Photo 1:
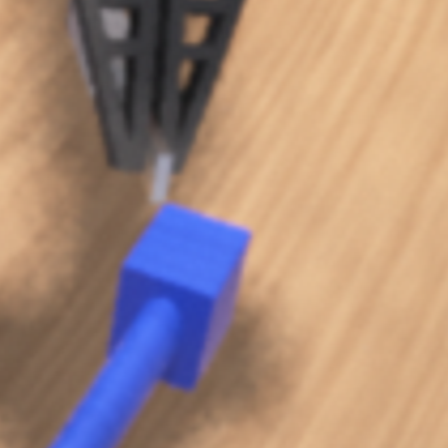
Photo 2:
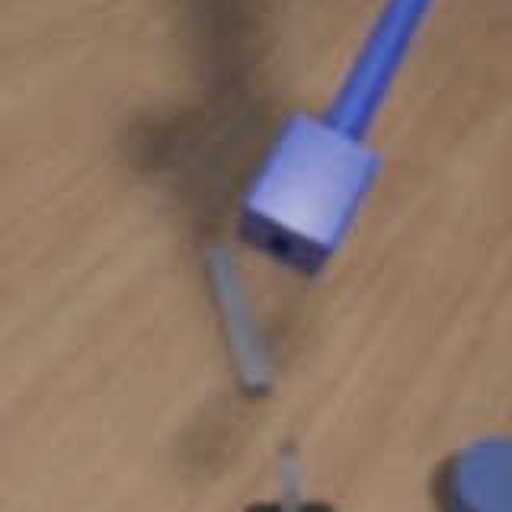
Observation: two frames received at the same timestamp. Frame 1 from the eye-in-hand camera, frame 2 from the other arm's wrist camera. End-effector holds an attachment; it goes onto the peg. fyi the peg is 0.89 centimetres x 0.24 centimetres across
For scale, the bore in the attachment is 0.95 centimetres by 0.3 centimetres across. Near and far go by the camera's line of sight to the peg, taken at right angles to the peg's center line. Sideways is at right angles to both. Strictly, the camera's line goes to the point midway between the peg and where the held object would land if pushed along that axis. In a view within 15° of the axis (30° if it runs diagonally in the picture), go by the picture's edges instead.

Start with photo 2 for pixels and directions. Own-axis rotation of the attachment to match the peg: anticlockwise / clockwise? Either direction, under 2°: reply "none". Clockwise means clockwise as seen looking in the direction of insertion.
none
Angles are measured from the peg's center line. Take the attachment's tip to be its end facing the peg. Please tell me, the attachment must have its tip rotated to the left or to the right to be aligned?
To the right.
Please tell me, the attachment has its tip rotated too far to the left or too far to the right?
Too far to the left.
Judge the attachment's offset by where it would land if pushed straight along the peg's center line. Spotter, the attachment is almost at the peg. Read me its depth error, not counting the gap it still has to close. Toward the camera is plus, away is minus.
-1 mm
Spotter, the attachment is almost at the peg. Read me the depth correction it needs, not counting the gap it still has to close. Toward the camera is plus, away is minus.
+1 mm
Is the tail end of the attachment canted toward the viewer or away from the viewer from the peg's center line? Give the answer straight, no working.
away
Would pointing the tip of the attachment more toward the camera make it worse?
Yes
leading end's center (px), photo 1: [198, 265]
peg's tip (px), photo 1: [161, 179]
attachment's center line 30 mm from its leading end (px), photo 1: [114, 400]
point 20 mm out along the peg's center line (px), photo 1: [182, 228]
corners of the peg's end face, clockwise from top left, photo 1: [158, 155], [172, 156], [164, 203], [151, 202]
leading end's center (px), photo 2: [280, 245]
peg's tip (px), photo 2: [288, 447]
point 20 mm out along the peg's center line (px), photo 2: [286, 314]
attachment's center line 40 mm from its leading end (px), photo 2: [393, 32]
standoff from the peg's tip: 30 mm
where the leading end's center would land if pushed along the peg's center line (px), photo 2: [282, 445]
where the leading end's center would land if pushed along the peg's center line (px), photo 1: [165, 187]
